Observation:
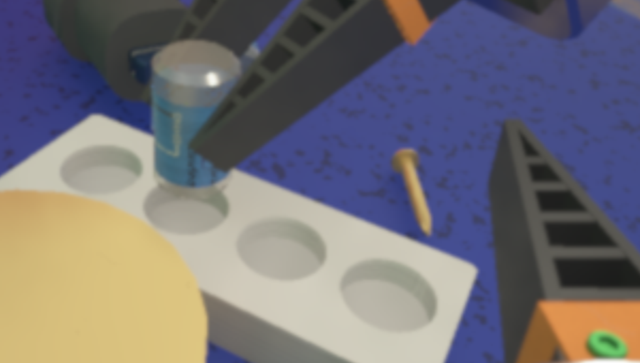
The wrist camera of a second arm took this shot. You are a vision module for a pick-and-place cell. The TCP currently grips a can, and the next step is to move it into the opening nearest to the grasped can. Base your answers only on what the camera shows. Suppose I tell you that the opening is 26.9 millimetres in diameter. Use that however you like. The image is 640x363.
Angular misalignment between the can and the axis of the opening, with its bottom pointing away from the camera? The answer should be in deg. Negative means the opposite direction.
0
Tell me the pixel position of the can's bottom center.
(192, 179)
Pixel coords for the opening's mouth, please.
(186, 205)
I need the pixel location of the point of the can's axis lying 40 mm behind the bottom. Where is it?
(196, 58)
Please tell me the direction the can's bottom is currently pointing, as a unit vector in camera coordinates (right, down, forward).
[-0.07, 0.78, 0.62]
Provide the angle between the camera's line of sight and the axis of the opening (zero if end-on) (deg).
49 degrees
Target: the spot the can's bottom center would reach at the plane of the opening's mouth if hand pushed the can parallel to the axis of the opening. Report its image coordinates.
(191, 207)
